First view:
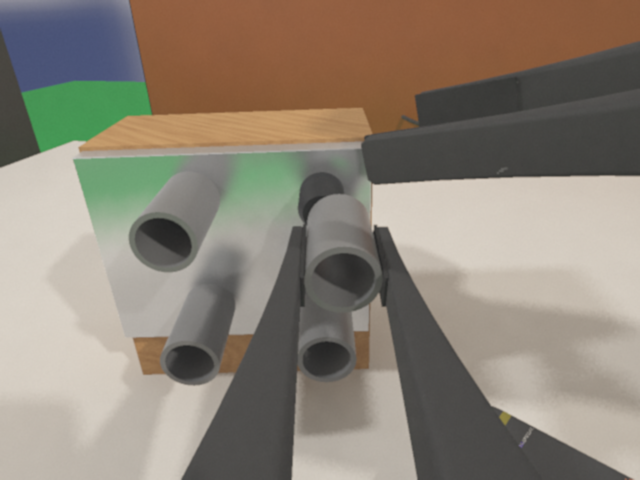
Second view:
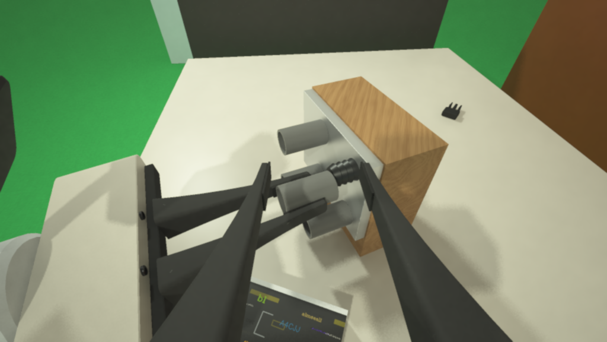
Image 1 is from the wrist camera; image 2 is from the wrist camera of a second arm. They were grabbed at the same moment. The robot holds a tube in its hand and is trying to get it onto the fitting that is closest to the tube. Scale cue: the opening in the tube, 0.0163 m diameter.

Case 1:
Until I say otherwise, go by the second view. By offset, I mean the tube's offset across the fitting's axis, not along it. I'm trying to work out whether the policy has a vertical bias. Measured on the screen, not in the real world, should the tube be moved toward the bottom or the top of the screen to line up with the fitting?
Top
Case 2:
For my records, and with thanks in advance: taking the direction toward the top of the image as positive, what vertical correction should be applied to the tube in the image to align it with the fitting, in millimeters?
+5.6 mm
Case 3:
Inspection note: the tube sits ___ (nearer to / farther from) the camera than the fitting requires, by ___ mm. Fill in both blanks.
Nearer to, 1.4 mm
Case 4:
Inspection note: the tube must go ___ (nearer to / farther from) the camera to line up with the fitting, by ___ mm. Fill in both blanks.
Farther from, 1.4 mm
